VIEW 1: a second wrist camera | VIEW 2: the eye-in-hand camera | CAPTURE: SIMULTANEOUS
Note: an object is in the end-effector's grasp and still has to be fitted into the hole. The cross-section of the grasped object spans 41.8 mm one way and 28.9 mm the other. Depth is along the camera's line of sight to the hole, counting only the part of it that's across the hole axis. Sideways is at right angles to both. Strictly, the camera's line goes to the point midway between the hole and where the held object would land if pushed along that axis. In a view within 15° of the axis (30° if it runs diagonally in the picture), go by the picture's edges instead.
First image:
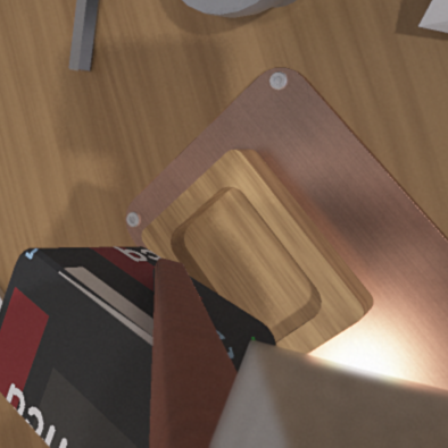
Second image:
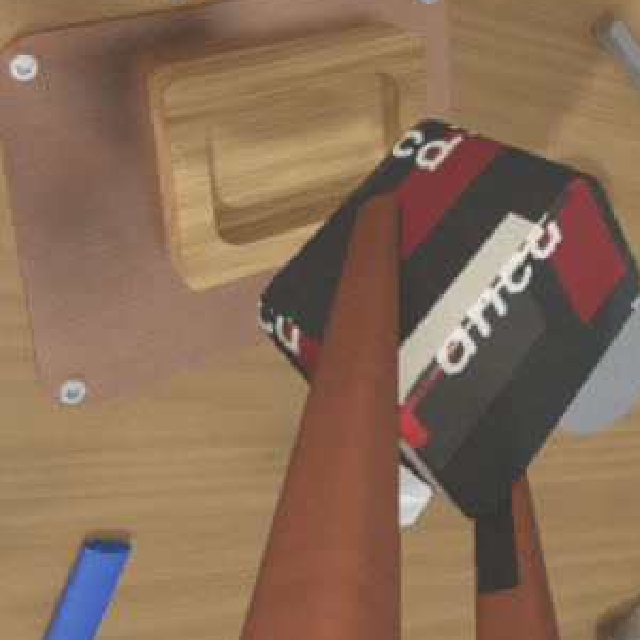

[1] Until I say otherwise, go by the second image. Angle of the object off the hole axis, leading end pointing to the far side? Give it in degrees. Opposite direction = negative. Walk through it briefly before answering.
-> If it were straight, the object would be seen about 39° from end-on
It's seen about 46° from end-on
Its back end leans 46 - 39 = 7° to the far side, so its leading end points to the near side
So: -7

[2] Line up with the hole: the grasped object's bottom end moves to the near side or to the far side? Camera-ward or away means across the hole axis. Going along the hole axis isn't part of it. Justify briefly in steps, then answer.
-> The second image: leading end at [382, 257], hole at [311, 156]
The first image: leading end at [177, 342], hole at [240, 270]
Let g be the gap along the axis, d the offset away from the second image's camera, and s the offset downward in the second image
s ≈ 6.4 mm
In the second image it looks 18.6 mm out along the axis: 0.52 g + 0.85 d - 0.03 s = 18.6
In the first image it looks 18.6 mm out along the axis: 0.45 g - 0.52 d - 0.73 s = 18.6
Solving: g = 45.3 mm, d = -5.6 mm
So: far side

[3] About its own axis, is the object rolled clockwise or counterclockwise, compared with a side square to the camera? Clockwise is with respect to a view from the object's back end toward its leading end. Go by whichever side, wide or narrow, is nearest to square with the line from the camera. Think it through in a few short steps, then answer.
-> Across its leading end, its midline runs from [294, 359] to [460, 167]
Square to the camera, that would run from [319, 377] to [441, 145]
So it's rolled about 19° clockwise
So: clockwise

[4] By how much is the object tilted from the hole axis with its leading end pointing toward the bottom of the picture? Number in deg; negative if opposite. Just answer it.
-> 7

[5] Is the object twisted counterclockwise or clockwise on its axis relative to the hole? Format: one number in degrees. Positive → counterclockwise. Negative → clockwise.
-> 29

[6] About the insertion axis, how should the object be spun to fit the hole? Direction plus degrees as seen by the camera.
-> CW 29°

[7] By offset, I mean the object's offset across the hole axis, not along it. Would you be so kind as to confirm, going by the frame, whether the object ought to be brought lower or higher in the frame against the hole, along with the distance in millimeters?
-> Higher, 6.4 mm

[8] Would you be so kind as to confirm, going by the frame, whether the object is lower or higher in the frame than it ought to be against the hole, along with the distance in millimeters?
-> Lower, 6.4 mm
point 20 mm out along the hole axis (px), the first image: [207, 284]
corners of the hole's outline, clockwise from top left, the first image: [163, 239], [232, 178], [330, 306], [248, 361]
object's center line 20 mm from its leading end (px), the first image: [115, 357]
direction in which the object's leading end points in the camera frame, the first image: [0.63, 0.08, 0.77]
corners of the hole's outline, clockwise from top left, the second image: [202, 109], [397, 66], [404, 196], [217, 253]
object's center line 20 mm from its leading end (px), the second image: [471, 307]
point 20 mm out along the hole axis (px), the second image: [356, 189]
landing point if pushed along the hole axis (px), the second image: [272, 167]
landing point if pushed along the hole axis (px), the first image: [259, 295]

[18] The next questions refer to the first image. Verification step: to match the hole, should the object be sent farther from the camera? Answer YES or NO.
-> YES

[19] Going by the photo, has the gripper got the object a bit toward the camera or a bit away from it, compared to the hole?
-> A bit toward the camera, 1.5 mm.
